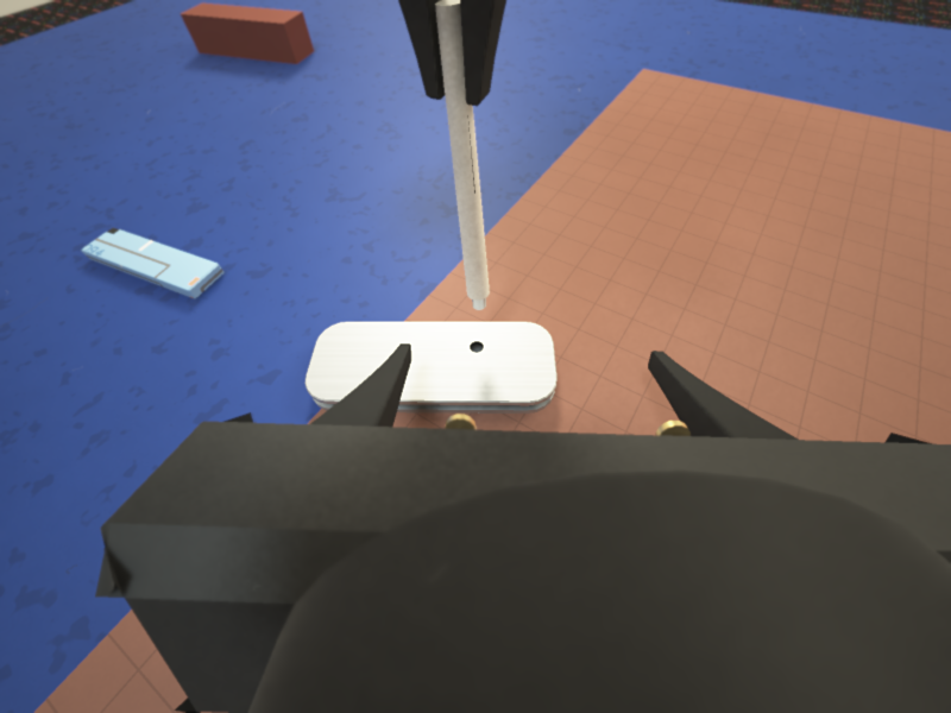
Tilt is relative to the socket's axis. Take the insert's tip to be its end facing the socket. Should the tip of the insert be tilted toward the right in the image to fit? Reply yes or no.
no
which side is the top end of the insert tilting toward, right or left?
left
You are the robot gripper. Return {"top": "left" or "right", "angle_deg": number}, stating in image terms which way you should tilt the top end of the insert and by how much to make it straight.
{"top": "right", "angle_deg": 3}
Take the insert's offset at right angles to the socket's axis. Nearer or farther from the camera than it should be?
farther
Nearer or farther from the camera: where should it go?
nearer
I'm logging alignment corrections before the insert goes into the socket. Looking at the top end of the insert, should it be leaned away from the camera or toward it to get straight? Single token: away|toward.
toward
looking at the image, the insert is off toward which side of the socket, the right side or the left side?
the right side
